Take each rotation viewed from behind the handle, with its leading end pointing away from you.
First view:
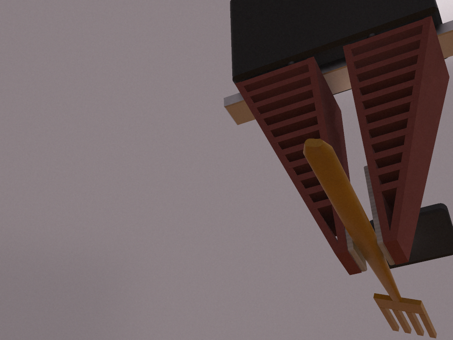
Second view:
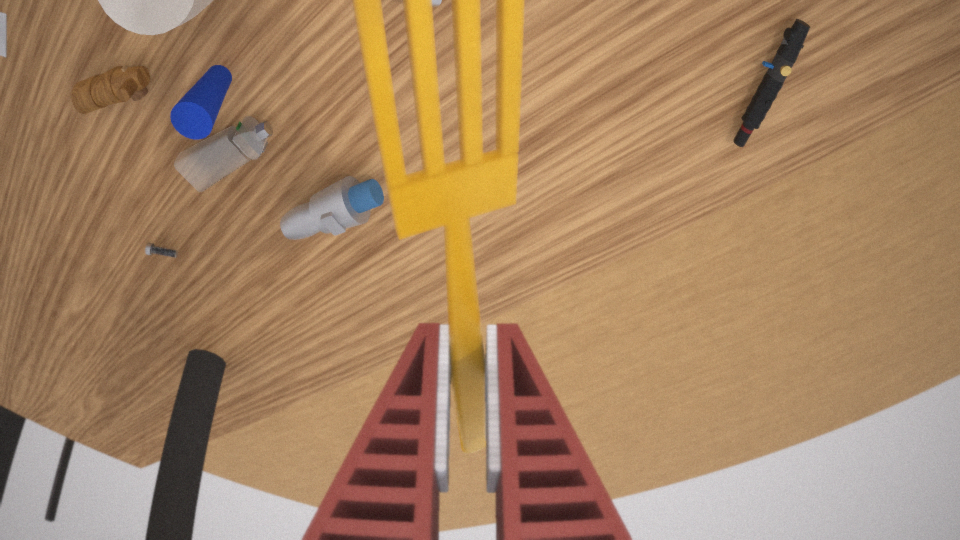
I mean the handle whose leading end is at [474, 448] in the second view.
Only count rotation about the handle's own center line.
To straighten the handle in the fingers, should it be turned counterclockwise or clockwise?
Clockwise
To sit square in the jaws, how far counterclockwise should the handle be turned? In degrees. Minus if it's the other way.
-21
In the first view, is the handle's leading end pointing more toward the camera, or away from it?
Toward
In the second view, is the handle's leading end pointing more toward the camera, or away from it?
Away
